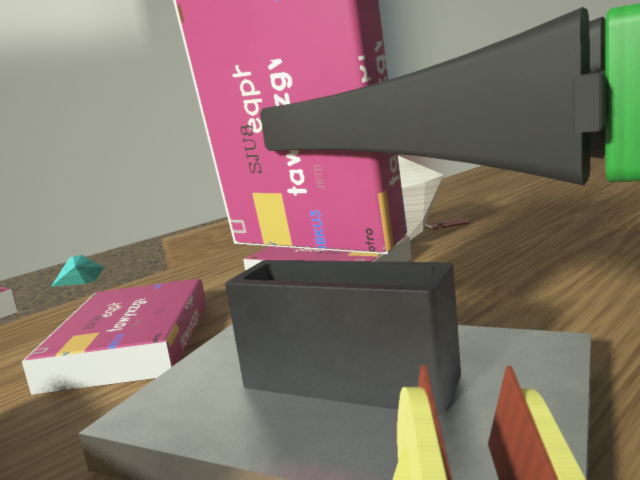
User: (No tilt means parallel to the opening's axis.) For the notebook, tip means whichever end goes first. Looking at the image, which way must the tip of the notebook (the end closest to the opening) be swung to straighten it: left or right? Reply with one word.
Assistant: left
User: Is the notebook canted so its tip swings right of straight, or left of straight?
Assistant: Right
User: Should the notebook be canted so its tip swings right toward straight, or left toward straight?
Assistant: Left
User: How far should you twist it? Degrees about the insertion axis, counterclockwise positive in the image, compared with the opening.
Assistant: +6
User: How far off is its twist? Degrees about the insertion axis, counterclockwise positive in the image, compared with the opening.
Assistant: -6
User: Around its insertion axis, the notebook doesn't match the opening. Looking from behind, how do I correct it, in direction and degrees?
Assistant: Counter-clockwise by 6°
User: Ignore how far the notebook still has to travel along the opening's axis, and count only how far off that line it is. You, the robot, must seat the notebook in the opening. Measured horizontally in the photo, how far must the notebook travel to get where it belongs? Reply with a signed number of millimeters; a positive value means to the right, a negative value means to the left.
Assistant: +5.8 mm
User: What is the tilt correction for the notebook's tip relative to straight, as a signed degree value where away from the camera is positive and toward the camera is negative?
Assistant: -8°
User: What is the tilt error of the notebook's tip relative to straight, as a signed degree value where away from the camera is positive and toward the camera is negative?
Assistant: +8°
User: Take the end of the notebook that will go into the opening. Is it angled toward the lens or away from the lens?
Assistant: Away from the lens
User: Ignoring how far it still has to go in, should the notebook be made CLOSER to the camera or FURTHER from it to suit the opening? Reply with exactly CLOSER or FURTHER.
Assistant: CLOSER
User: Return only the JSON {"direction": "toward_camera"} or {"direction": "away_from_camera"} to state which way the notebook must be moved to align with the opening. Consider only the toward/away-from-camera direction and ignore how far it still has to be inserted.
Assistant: {"direction": "toward_camera"}
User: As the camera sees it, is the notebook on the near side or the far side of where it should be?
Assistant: the far side
